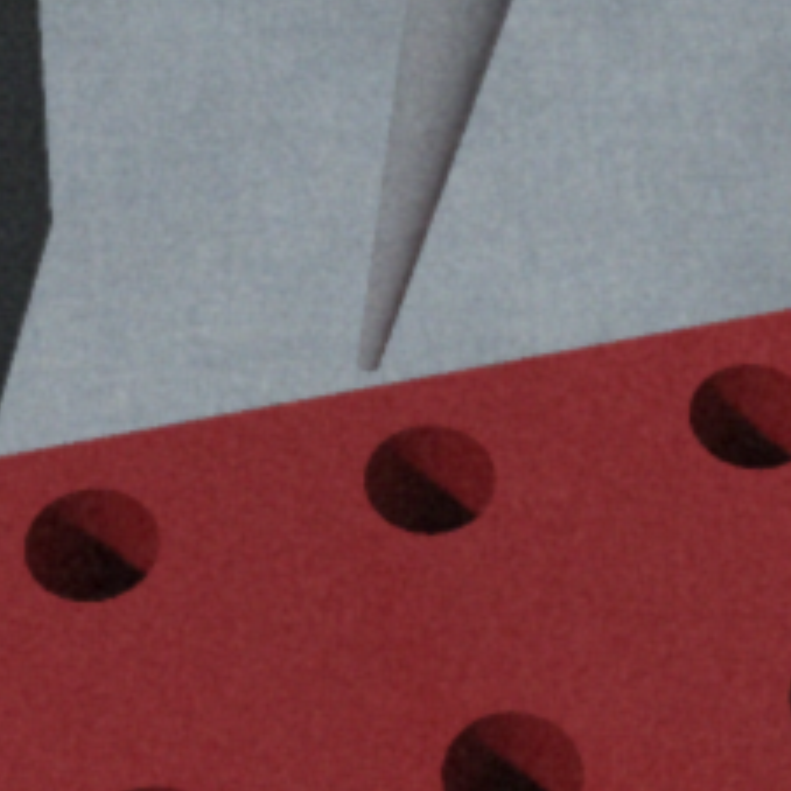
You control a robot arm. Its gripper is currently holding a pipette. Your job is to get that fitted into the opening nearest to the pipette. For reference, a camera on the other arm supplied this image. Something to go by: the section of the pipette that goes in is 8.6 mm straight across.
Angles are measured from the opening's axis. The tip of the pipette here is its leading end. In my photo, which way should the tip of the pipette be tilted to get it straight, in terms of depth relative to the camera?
Away from the camera
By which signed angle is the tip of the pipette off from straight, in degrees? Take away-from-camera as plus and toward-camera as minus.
-4°
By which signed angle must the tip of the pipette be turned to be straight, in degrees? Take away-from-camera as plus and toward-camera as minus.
+4°
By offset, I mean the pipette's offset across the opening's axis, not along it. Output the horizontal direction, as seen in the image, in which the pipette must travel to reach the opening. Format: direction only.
right
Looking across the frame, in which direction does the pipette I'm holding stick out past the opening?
To the left.
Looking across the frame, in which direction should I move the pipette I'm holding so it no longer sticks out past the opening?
To the right.
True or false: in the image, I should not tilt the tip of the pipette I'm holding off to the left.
True
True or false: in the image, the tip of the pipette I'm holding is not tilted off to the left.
False
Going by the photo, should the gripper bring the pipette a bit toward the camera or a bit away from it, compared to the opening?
A bit toward the camera, 1.5 mm.
